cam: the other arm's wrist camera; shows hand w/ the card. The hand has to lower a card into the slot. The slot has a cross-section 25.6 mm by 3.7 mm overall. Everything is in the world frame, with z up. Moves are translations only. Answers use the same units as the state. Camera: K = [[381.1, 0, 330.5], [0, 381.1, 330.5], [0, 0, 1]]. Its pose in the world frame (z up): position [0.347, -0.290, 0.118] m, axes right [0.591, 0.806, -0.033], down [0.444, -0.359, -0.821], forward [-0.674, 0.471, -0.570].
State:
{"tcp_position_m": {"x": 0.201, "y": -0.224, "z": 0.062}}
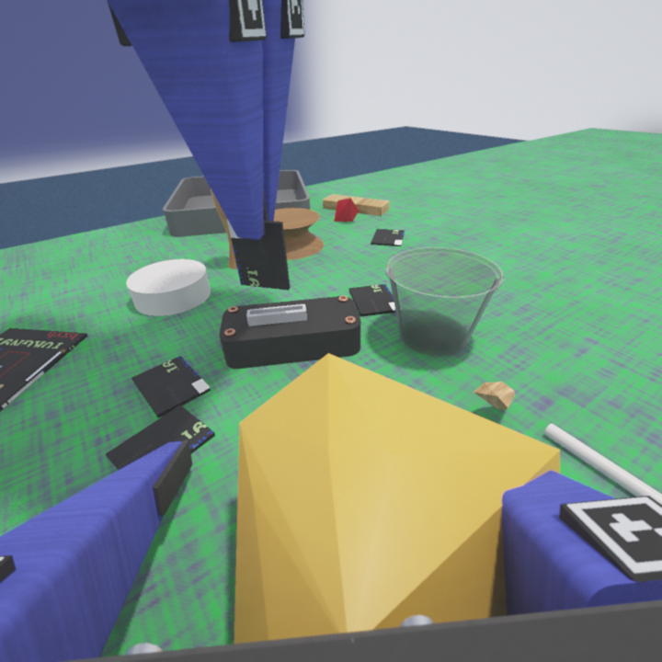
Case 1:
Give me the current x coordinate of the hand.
0.201 m
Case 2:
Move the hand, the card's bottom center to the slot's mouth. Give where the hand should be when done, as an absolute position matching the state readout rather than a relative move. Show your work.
Now at {"x": 0.201, "y": -0.224, "z": 0.062}
Move by {"x": 0.003, "y": 0.003, "z": -0.013}
x: 0.201 + 0.003 = 0.204
y: -0.224 + 0.003 = -0.221
z: 0.062 - 0.013 = 0.049
Final answer: {"x": 0.204, "y": -0.221, "z": 0.049}
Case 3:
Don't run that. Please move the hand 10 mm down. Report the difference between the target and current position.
{"x": 0.000, "y": 0.000, "z": -0.010}
